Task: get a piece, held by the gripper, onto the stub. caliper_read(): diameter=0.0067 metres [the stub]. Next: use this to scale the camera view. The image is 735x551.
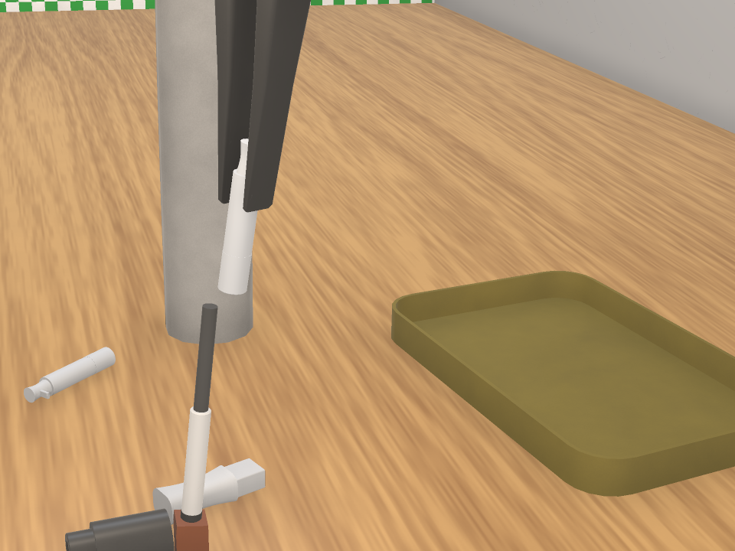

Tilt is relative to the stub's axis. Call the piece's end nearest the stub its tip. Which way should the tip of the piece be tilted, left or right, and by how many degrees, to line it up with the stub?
Right, 2 degrees
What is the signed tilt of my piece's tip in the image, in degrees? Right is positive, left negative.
-2°
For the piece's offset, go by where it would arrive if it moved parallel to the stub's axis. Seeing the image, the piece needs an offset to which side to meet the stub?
The left
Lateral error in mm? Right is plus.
9 mm
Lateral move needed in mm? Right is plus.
-9 mm
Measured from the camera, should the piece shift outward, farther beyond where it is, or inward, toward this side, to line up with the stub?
Outward
